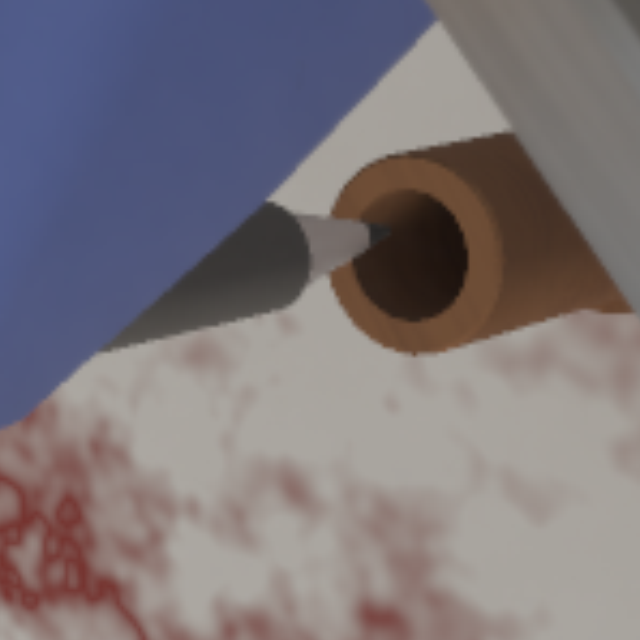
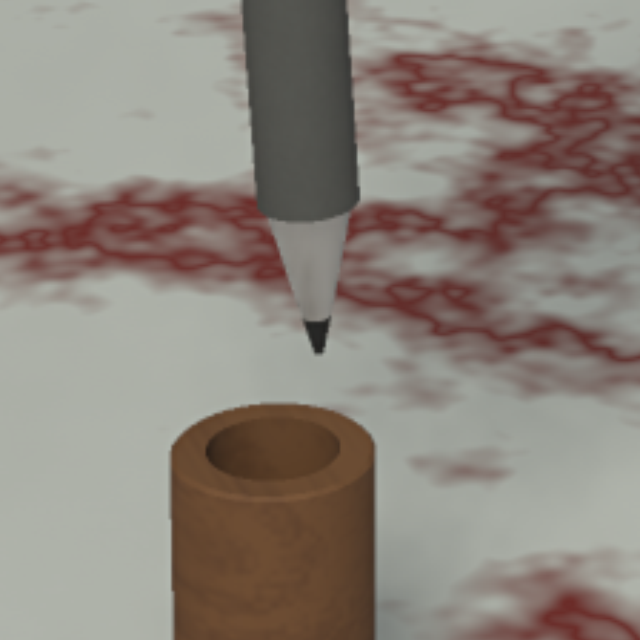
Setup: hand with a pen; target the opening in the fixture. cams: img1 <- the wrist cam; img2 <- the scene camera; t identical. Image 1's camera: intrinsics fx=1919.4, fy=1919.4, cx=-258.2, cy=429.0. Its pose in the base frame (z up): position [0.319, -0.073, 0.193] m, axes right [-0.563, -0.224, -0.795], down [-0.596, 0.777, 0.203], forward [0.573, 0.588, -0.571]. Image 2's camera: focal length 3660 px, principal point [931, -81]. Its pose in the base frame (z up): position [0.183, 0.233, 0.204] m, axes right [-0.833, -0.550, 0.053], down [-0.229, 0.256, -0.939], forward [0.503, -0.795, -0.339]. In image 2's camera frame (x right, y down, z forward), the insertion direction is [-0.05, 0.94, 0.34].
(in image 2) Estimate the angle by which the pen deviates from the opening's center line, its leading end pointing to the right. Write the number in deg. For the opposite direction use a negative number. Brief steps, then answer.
Leading end at [319, 352]
30 mm back along its center line: [298, 54]
If it were straight, that would be at [317, 55]
The difference has a component of 19.8 px to the left
At about 11.12 px/mm, that's 19.8 / 11.12 = 1.8 mm
Its rear end leans asin(1.8 / 30) = 3° that way, so its leading end points to the right
Answer: 3
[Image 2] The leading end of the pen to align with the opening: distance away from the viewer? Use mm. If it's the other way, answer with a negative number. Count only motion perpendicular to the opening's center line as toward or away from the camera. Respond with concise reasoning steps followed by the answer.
Image 2: leading end at [319, 352], opening at [273, 448]
Image 1: leading end at [385, 230], opening at [408, 255]
Let g be the gap along the axis, d the offset away from image 2's camera, and s the offset to the right in image 2
s ≈ 4.3 mm
In image 2 it looks 8.8 mm out along the axis: 0.88 g + 0.47 d = 8.8
In image 1 it looks -2.7 mm across the axis (down is positive): -1.0 d + 0.05 s = -2.7
Solving: g = 8.4 mm, d = 2.9 mm
Answer: -2.9
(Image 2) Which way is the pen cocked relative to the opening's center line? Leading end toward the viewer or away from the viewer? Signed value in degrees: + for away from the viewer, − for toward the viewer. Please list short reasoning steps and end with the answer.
Leading end at [319, 352]
30 mm back along its center line: [298, 54]
If it were straight, that would be at [317, 55]
The difference has a component of 1.4 px away from the viewer
At about 4.16 px/mm, that's 1.4 / 4.16 = 0.3 mm
Its rear end leans asin(0.3 / 30) = 1° that way, so its leading end points toward the viewer
Answer: -1
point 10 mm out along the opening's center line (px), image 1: [342, 272]
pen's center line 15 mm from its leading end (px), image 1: [270, 255]
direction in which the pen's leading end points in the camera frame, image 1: [0.83, -0.20, 0.52]
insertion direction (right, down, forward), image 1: [0.80, -0.20, 0.57]
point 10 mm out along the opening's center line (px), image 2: [272, 352]
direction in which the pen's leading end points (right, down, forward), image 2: [0.01, 0.94, 0.34]
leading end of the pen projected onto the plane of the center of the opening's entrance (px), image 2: [319, 432]
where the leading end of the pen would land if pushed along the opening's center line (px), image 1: [441, 217]
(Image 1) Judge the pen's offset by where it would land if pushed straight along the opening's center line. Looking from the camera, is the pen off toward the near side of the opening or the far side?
Near side
